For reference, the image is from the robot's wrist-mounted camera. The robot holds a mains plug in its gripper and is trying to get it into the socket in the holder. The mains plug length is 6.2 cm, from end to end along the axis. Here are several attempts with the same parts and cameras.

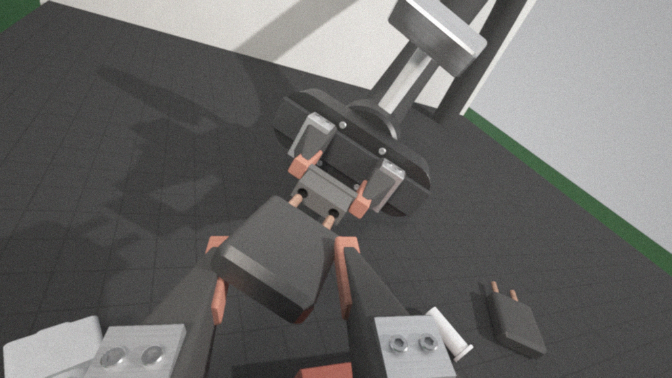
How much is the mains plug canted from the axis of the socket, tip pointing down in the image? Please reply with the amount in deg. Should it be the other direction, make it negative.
0

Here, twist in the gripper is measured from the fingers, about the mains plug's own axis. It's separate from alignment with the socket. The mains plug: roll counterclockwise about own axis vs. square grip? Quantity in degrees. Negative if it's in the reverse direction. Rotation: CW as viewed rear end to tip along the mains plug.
-26
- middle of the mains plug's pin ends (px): x=314, y=208

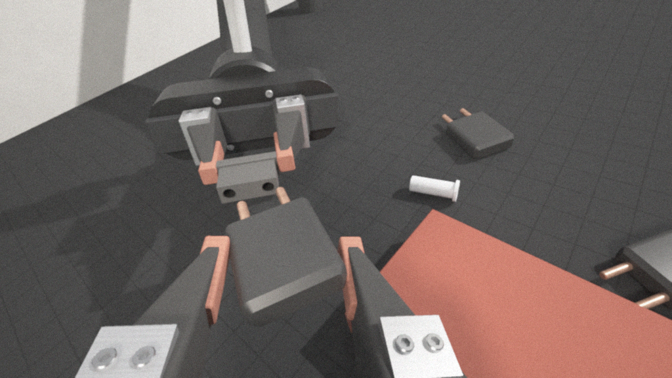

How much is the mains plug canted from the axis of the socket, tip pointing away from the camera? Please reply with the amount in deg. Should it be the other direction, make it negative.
2

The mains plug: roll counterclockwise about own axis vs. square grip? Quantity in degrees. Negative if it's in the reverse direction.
15
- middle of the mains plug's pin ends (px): x=260, y=197

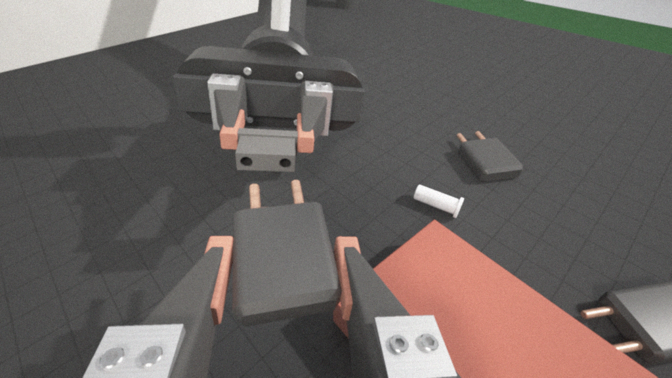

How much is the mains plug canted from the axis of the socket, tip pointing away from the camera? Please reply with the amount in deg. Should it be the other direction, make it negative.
-8

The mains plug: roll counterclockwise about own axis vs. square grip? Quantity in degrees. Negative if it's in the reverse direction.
3
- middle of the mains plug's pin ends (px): x=275, y=184

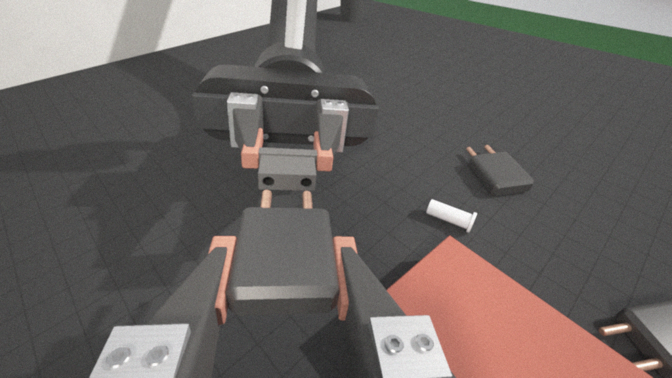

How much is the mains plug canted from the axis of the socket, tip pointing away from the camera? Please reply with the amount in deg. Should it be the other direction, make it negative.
0

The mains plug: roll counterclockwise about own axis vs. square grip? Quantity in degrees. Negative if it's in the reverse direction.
0
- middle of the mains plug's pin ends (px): x=287, y=193
